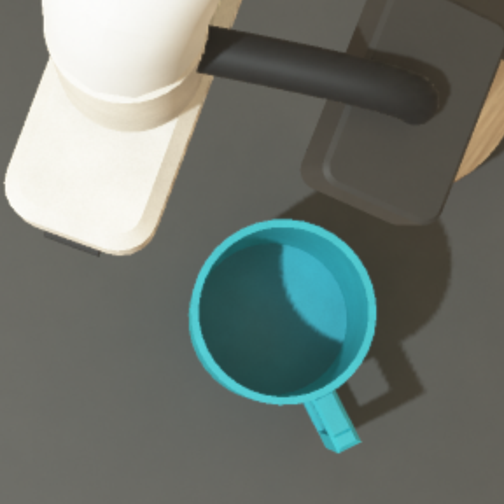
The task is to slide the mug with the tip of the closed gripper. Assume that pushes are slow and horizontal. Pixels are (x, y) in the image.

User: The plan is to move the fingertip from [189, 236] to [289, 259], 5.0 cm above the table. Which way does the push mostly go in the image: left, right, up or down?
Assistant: right

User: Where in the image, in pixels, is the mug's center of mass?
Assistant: [281, 327]

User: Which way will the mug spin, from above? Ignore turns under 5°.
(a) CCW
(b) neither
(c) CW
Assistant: c
